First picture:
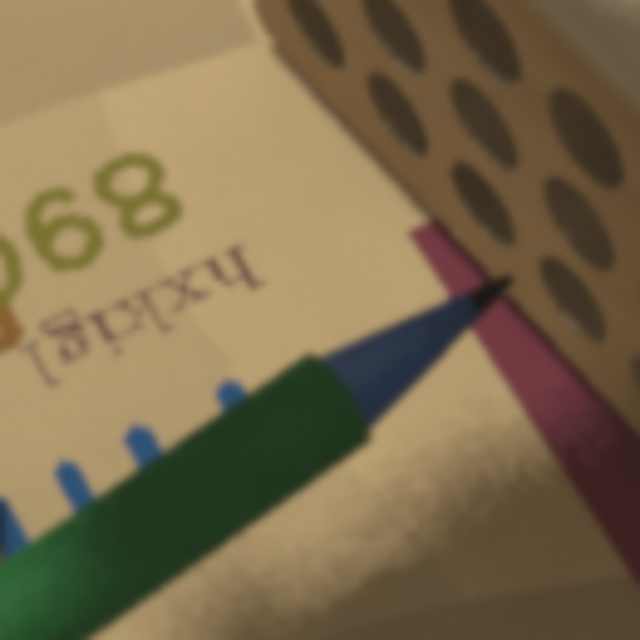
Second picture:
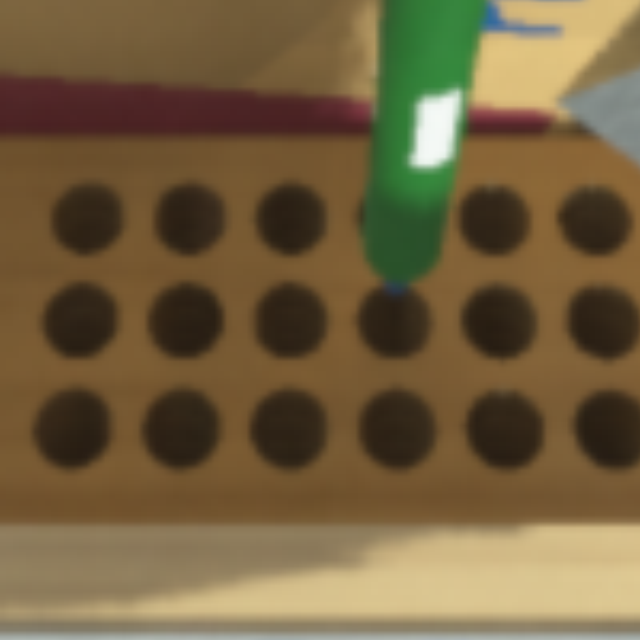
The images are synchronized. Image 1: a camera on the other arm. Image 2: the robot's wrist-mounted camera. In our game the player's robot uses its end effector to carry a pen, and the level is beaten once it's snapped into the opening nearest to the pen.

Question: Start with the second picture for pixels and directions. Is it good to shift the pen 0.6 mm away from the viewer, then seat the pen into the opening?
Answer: No. That move goes the wrong way. Move the pen 0.6 mm toward the viewer. Then push it straight in.
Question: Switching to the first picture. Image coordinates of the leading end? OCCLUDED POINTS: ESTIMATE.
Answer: (511, 278)
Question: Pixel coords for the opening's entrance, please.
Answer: (578, 223)
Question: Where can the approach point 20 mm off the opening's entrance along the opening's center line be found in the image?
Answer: (380, 360)
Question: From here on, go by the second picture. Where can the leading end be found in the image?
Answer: (395, 295)
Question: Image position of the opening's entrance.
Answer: (395, 320)
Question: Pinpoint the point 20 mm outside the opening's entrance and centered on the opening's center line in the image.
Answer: (402, 264)
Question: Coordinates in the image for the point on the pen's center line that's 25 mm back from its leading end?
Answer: (405, 218)
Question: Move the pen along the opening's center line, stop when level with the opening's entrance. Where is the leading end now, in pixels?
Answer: (392, 315)
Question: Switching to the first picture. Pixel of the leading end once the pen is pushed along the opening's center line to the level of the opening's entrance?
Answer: (580, 230)
